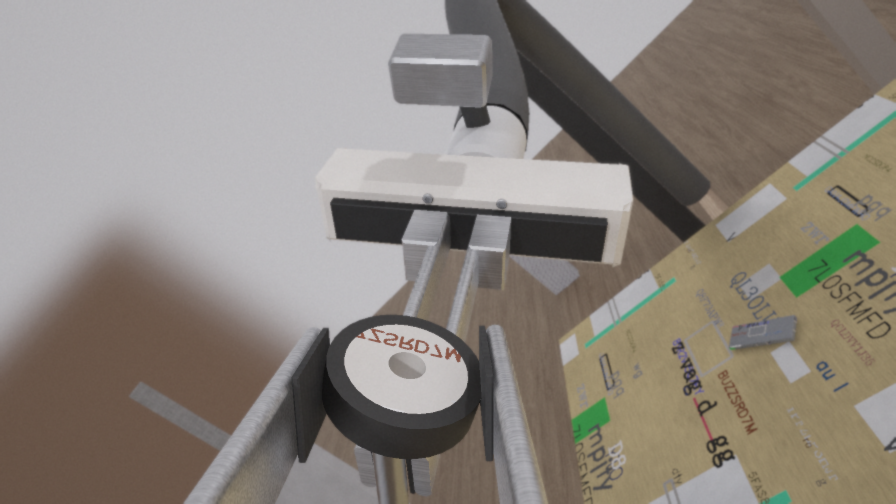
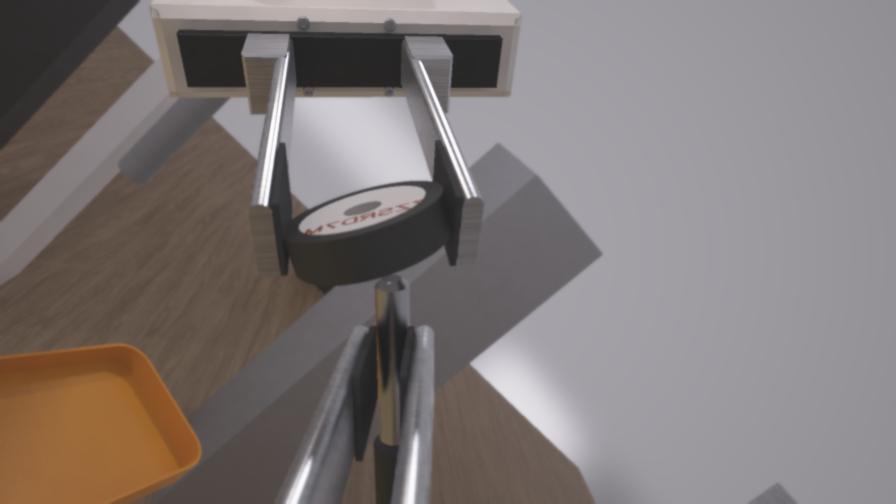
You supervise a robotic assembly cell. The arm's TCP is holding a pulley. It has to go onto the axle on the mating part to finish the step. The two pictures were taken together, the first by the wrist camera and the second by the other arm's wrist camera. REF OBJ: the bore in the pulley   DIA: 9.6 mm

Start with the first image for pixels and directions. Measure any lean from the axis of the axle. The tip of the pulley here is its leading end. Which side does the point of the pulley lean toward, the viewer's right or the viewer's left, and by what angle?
The viewer's left, 14.0°

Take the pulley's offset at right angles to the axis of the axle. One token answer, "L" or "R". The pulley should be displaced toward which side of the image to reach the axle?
L

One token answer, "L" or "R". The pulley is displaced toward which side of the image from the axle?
R

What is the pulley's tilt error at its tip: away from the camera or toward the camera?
The tip is off by 3.1° away from the camera.

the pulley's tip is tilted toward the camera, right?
no
